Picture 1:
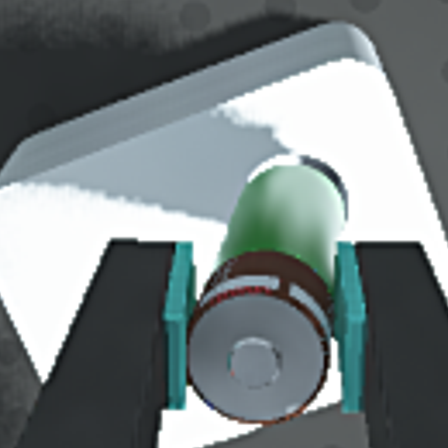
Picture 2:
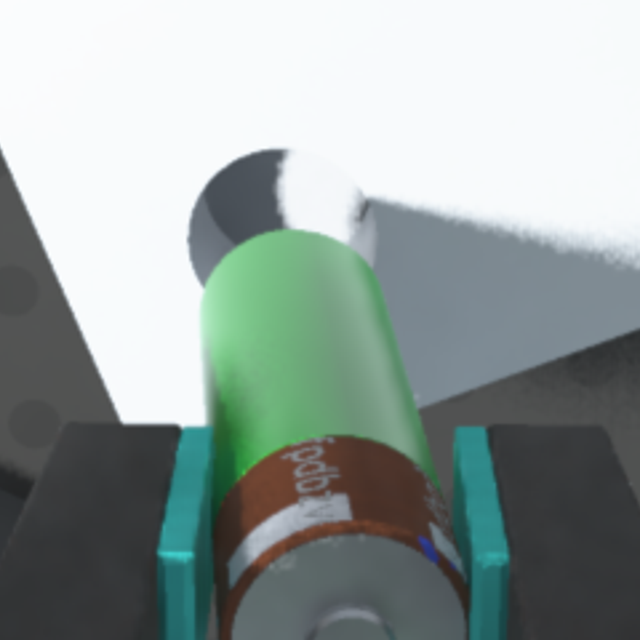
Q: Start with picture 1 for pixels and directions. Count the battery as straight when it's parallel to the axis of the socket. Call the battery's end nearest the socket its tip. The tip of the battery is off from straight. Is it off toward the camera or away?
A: away

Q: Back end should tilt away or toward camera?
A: away

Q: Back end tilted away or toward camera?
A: toward

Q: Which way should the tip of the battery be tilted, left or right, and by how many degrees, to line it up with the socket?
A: Left, 5 degrees

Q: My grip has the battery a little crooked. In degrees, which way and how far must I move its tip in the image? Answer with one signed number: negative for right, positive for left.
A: 5°

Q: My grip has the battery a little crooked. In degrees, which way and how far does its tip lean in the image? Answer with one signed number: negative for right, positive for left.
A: -5°

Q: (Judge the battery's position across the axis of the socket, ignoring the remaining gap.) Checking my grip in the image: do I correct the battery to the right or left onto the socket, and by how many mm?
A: Right, 0.9 mm

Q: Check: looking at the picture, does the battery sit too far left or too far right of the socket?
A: Too far left

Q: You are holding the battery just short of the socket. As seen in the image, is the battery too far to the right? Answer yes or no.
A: No

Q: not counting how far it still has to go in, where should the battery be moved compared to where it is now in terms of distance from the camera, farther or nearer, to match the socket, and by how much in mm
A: farther, 2.8 mm

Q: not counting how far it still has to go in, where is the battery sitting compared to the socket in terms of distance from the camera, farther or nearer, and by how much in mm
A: nearer, 2.8 mm

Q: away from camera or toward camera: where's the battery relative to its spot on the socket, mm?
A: toward camera, 2.8 mm
